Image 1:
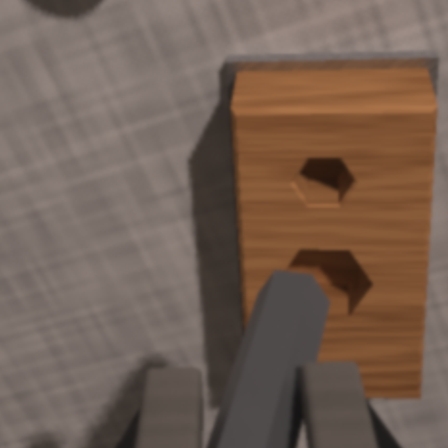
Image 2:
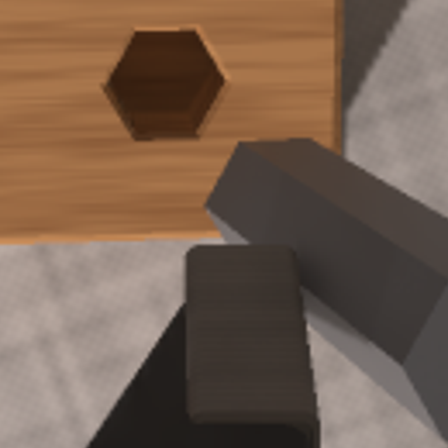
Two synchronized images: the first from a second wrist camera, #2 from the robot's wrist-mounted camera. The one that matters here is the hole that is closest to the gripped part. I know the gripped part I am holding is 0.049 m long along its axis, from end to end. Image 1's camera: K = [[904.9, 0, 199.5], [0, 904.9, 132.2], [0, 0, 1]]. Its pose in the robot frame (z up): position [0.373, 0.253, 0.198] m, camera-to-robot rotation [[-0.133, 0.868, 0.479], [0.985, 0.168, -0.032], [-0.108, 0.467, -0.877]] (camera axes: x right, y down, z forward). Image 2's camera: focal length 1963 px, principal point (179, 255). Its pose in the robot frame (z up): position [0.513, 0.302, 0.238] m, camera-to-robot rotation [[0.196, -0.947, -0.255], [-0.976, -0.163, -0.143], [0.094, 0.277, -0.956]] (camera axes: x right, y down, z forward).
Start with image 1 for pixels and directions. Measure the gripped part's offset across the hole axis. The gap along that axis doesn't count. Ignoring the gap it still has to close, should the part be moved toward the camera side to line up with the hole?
No

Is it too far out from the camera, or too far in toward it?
Too far in toward the camera, 2.3 mm.

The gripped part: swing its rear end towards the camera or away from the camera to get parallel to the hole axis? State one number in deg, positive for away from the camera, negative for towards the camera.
-2

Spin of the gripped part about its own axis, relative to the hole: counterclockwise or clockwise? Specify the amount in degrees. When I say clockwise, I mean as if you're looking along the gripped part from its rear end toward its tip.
0°

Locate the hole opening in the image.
(323, 183)

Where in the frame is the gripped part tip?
(293, 297)

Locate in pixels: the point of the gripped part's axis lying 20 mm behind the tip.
(271, 376)

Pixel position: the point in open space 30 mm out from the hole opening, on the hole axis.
(325, 263)

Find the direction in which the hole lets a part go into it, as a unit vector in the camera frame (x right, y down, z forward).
[0.11, -0.47, 0.88]

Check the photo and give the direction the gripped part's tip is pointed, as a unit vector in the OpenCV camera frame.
[0.27, -0.49, 0.83]

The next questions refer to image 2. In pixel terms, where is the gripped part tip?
(273, 201)

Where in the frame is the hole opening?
(166, 83)

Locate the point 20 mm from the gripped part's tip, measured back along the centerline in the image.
(348, 254)

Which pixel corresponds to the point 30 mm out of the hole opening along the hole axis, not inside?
(194, 143)

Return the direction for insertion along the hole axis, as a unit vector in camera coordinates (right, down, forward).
[-0.09, -0.28, 0.96]

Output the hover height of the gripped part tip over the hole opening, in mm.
43.6 mm

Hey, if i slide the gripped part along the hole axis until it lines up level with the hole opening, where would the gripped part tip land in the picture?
(219, 103)

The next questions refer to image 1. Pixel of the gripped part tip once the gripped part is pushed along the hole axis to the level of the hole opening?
(297, 173)

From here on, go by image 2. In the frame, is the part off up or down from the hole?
down

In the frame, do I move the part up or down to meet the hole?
up
